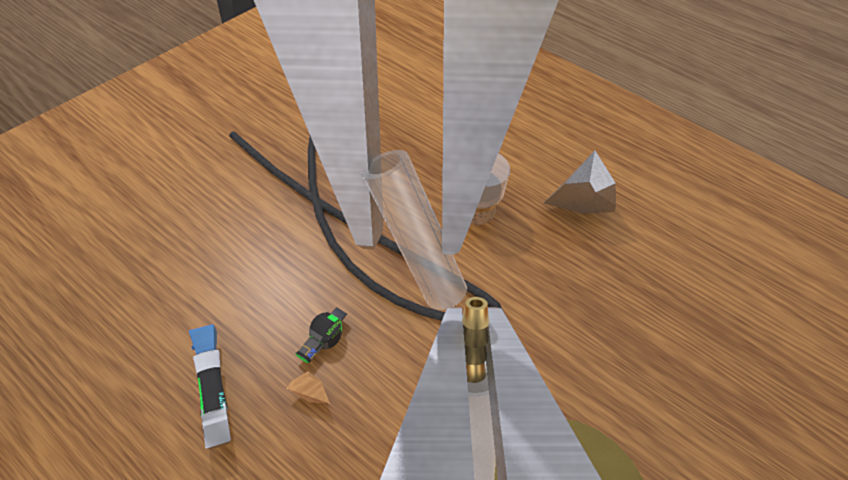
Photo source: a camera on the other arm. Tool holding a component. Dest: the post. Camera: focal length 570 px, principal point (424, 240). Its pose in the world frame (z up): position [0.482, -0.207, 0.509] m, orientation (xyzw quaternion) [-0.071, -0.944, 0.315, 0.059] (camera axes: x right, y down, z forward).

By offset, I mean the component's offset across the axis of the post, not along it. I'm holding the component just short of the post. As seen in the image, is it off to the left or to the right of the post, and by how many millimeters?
To the left, 7 mm

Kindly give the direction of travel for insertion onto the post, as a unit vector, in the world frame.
[0.00, 0.40, -0.92]

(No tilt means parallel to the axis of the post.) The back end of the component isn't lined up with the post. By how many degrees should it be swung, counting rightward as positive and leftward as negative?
+20°

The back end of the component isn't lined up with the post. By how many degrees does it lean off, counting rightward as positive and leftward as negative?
-20°

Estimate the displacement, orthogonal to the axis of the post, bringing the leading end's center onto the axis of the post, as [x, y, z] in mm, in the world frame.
[-6.5, 1.9, 0.9]

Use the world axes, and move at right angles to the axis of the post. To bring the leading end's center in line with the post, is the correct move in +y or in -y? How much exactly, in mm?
2 mm +y

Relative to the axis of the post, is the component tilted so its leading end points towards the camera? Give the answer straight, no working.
no

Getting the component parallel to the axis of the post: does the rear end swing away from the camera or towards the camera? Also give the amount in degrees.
8° away

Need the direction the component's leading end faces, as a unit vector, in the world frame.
[-0.36, 0.34, -0.87]

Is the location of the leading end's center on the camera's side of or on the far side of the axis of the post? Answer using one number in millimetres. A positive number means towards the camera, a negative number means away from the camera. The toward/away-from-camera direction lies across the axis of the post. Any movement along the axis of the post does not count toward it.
0

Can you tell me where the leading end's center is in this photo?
(446, 294)

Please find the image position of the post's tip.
(476, 303)

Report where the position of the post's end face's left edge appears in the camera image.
(465, 302)

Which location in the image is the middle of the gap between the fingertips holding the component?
(411, 241)

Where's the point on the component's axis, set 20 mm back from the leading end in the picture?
(415, 228)

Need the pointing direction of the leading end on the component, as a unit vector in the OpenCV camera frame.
[0.36, 0.75, 0.55]

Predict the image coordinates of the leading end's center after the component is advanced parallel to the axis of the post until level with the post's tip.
(446, 301)

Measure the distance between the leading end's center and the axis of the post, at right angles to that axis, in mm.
7
